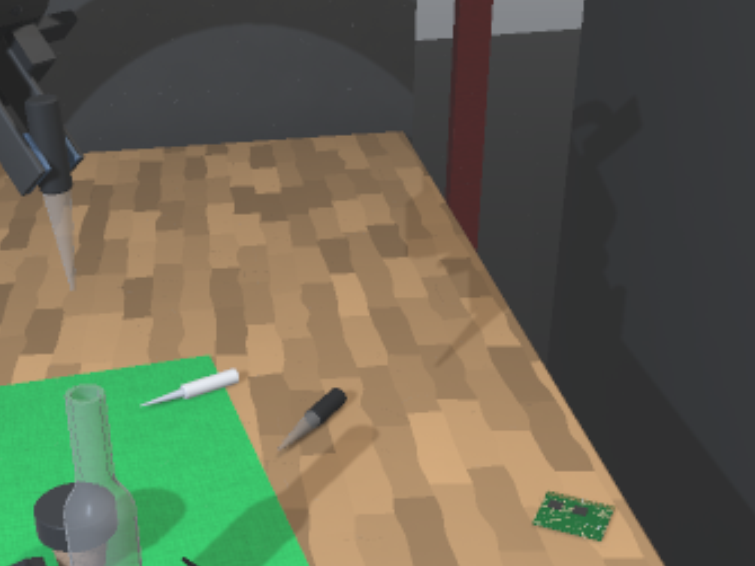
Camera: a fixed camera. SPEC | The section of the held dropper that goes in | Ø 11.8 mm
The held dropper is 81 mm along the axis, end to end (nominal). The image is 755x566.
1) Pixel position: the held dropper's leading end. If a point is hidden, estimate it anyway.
(73, 289)
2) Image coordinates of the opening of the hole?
(84, 393)
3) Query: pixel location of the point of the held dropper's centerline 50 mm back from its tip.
(54, 175)
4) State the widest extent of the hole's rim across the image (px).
29 px
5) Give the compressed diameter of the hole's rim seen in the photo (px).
14 px
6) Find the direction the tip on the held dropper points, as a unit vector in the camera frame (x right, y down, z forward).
[0.11, 0.87, 0.48]
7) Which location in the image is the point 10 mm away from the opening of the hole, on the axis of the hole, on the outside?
(82, 373)
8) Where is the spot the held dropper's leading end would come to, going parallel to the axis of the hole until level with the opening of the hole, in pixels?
(86, 394)
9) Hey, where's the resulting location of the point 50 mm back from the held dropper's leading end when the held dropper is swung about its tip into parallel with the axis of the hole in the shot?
(58, 175)
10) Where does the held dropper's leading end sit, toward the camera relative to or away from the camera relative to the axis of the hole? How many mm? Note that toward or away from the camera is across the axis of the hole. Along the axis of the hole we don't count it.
toward, 1.4 mm
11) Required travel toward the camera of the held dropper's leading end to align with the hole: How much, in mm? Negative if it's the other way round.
-1.4
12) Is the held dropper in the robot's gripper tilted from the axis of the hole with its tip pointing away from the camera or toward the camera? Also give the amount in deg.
toward, 1°
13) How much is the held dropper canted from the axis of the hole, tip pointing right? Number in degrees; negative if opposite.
2
